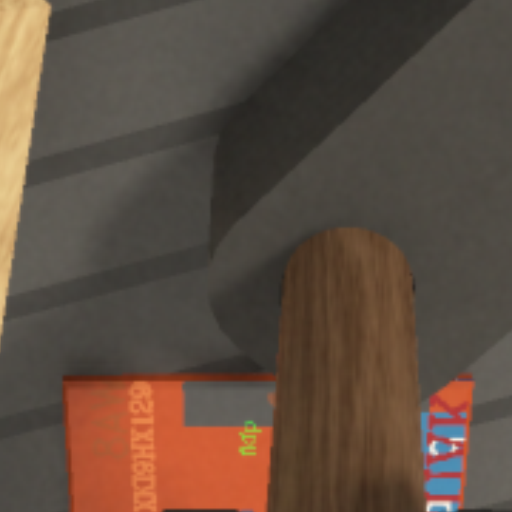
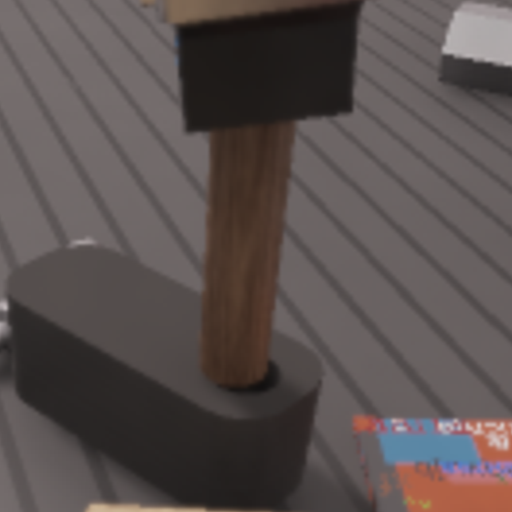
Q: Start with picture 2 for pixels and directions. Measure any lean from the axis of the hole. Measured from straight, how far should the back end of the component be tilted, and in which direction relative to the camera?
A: 3.1°, away from the camera

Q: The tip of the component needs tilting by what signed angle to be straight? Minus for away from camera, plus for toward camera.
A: +3.1°

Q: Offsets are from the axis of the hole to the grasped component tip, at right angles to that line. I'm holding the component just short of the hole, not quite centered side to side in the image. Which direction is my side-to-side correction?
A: Rightward.
